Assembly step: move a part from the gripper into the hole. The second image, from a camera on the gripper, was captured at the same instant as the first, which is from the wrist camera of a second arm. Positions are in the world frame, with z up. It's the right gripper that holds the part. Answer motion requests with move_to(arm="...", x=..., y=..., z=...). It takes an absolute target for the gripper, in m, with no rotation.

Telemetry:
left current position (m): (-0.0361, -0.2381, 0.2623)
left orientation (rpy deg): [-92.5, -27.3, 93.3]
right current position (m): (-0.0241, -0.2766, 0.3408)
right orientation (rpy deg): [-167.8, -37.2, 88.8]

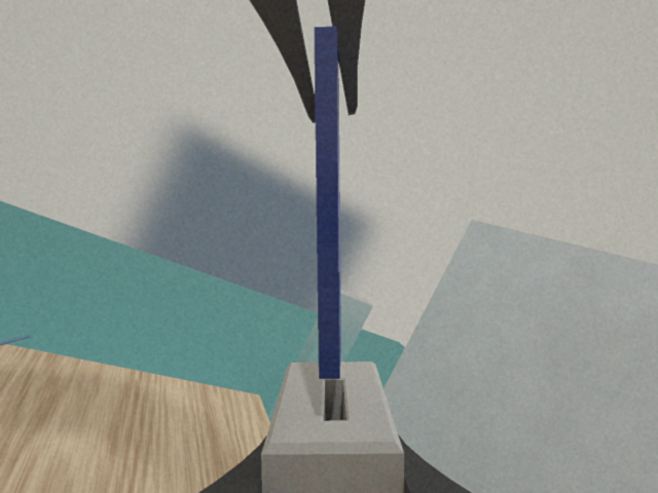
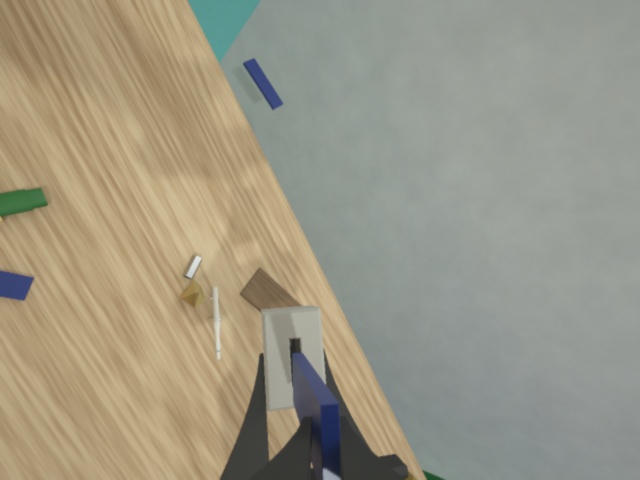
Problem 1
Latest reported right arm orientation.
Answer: [-167.8, -37.2, 88.8]
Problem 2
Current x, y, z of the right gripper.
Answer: (-0.0241, -0.2766, 0.3408)
